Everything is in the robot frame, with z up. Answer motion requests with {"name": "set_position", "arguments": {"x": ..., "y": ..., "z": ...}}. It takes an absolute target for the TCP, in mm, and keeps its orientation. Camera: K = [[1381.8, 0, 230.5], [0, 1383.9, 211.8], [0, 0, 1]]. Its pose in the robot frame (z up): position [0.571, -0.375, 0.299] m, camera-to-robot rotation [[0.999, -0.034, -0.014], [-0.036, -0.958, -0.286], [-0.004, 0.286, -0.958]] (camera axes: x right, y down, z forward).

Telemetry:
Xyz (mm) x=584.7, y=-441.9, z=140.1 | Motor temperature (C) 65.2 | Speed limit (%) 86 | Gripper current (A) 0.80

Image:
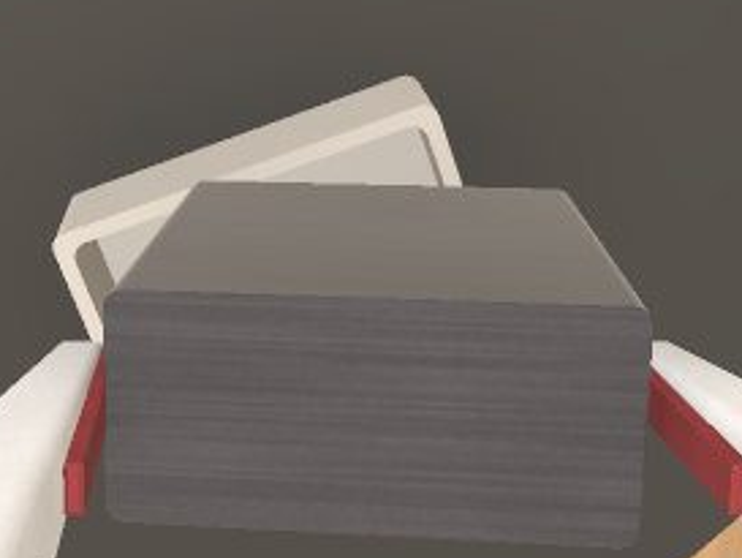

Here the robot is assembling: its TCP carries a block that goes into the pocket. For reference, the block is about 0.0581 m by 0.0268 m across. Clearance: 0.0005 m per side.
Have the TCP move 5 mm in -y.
{"name": "set_position", "arguments": {"x": 584.7, "y": -446.9, "z": 140.1}}
